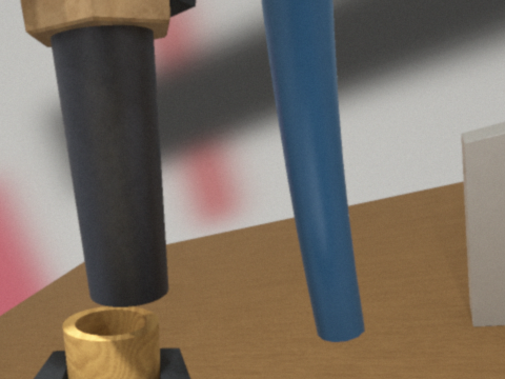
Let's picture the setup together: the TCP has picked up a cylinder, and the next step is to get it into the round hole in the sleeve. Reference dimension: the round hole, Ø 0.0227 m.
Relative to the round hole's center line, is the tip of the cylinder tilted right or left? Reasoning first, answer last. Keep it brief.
Tip at (129, 290)
50 mm back along its center line: (107, 88)
If it were straight, that would be at (119, 89)
The difference has a component of 12.0 px left
At about 4.29 px/mm, that's 12.0 / 4.29 = 2.8 mm
Its back end leans asin(2.8 / 50) = 3° that way, so its tip points right
Final answer: Right
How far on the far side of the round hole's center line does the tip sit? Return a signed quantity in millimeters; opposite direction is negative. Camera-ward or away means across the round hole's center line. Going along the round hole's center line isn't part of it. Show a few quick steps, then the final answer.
Tip at (129, 290), round hole at (111, 321)
Gap along the axis ≈ 12.5 mm
Pushed straight in, it lands at (131, 331)
Its miss has a component of 11.3 px closer to the camera
Scale that way ≈ 1.22 px/mm
Offset = 11.3 / 1.22 = 9.3 mm
Final answer: -9.3
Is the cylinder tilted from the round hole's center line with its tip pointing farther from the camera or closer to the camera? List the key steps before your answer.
If it were straight, the cylinder would be seen about 73° from end-on
It's seen about 68° from end-on
Its back end leans 73 - 68 = 5° closer to the camera, so its tip points farther from the camera
Final answer: Farther
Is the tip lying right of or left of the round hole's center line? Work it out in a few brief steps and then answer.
Tip at (129, 290), round hole at (111, 321)
Gap along the axis ≈ 12.5 mm
Pushed straight in, it lands at (131, 331)
Its miss has a component of 19.4 px right
Scale that way ≈ 3.29 px/mm
Offset = 19.4 / 3.29 = 5.9 mm
Final answer: Right
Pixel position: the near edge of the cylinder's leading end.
(131, 306)
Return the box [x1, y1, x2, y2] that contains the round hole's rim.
[74, 309, 146, 335]
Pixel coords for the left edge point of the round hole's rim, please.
(74, 323)
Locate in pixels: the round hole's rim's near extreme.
(111, 335)
